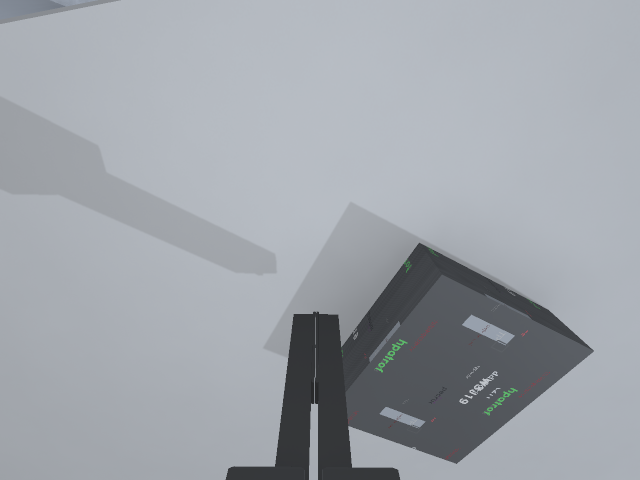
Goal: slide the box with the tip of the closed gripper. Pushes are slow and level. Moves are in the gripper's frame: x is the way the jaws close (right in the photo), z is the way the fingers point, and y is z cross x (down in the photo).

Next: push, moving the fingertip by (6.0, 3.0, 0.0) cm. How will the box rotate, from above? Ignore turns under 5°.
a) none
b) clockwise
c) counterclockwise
a
